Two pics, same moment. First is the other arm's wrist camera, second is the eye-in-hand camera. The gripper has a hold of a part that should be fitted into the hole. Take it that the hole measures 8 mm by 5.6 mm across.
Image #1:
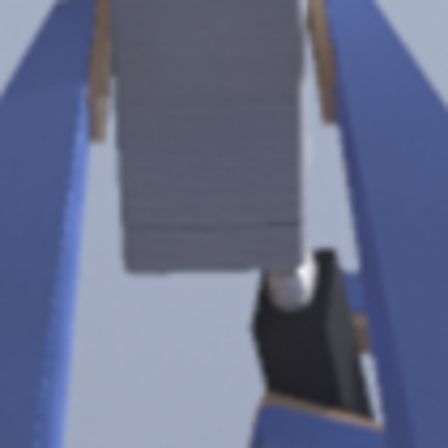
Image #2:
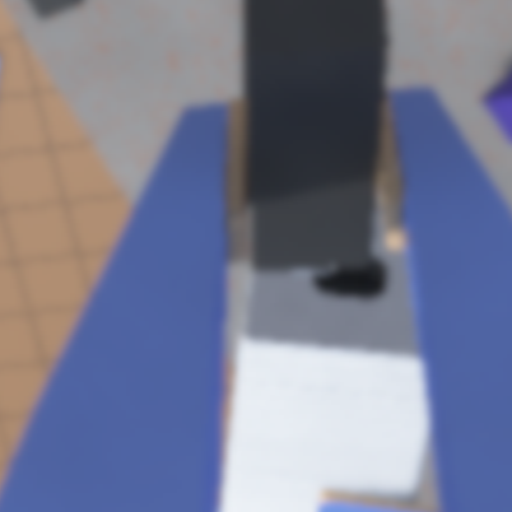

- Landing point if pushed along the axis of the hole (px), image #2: [299, 327]
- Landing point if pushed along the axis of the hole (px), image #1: [285, 172]
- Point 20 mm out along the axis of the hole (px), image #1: [225, 342]
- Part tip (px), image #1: [286, 256]
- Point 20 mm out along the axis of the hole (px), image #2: [370, 150]
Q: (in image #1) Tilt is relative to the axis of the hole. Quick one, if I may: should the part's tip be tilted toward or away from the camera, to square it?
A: Away
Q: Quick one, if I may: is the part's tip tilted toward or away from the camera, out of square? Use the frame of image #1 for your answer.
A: Toward
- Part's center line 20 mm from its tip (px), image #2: [311, 143]
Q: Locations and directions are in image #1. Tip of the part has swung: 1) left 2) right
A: 1
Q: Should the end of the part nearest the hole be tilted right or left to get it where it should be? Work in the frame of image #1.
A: right
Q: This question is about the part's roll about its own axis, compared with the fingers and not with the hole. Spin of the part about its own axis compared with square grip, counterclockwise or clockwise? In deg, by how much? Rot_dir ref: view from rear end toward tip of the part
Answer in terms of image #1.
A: 1° clockwise
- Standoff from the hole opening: 12.1 mm
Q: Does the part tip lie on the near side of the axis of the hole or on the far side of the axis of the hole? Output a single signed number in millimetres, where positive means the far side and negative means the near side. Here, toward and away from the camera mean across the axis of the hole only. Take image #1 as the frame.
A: +4.6
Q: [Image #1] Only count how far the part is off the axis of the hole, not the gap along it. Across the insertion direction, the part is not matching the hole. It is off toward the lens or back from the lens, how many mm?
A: Back from the lens, 4.6 mm.
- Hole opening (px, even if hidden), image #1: [221, 203]
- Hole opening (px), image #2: [350, 274]
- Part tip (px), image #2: [309, 252]
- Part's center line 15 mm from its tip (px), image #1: [308, 347]
